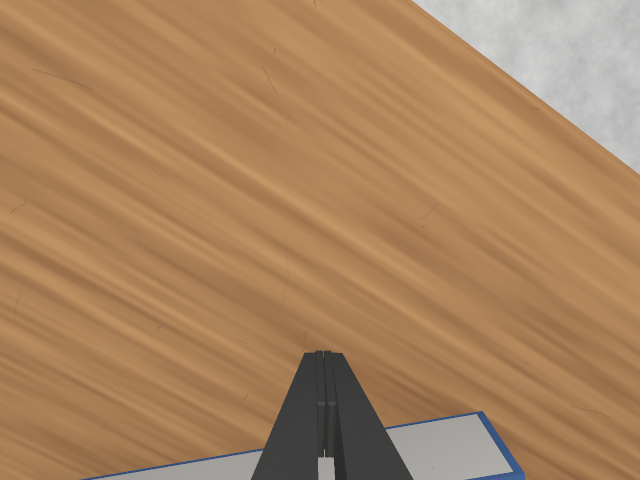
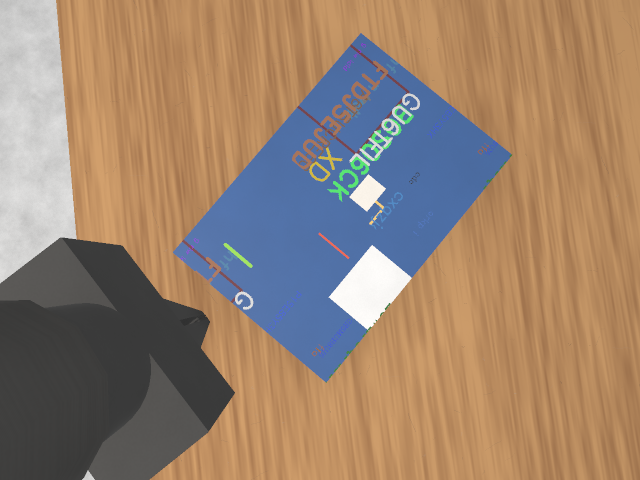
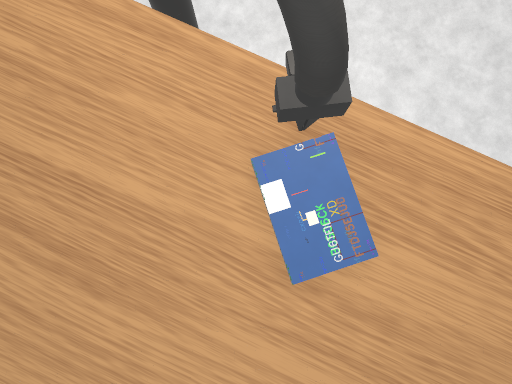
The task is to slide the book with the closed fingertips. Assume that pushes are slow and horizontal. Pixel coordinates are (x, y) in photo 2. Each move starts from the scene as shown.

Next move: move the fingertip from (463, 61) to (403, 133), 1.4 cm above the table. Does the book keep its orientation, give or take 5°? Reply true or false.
true

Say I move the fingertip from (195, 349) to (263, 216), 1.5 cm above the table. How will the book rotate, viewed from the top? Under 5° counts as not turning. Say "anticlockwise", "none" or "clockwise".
clockwise

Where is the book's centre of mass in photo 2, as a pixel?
(343, 205)
